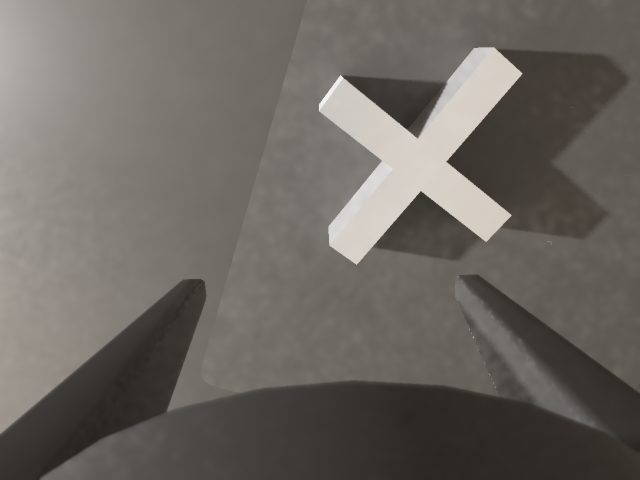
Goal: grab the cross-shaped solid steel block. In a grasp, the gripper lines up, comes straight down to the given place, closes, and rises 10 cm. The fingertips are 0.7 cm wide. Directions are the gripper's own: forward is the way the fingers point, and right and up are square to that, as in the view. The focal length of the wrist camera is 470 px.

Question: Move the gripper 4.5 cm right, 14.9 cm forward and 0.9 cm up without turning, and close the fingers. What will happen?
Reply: It's held firmly, and lifts cleanly.

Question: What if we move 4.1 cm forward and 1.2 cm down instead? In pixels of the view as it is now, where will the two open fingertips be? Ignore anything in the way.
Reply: (233, 267) and (423, 263)

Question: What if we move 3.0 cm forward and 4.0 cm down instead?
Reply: (234, 345) and (424, 342)
